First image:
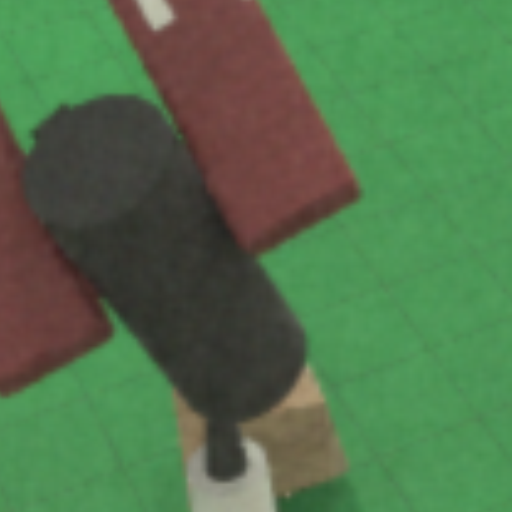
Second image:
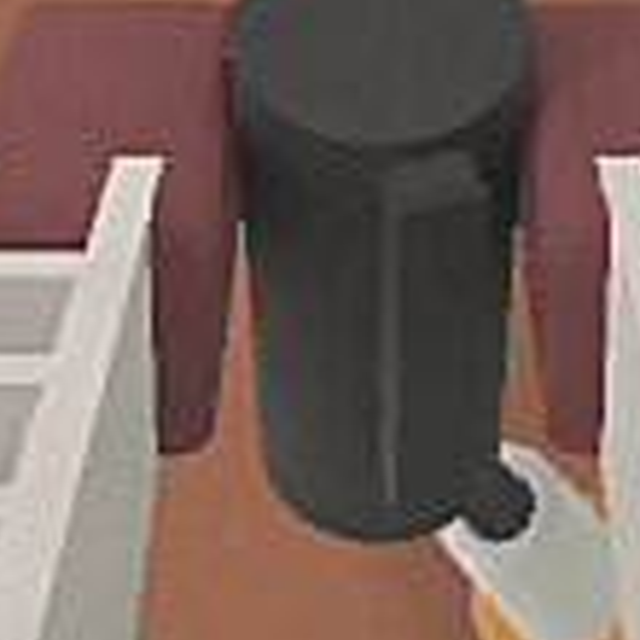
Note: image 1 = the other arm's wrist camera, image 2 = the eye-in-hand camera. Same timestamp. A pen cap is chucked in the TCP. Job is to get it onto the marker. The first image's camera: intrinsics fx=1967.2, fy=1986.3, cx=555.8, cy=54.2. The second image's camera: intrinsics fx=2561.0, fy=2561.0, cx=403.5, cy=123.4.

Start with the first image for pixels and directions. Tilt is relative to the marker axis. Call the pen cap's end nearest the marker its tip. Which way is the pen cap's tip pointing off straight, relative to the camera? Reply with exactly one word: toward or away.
away

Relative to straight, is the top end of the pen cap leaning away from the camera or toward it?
It leans 13.5 degrees toward the camera.

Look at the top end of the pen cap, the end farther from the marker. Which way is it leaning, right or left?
Left

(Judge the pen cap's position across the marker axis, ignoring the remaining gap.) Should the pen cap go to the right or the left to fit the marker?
It should go to the left.

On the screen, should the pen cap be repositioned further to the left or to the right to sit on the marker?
It should be repositioned further to the left.
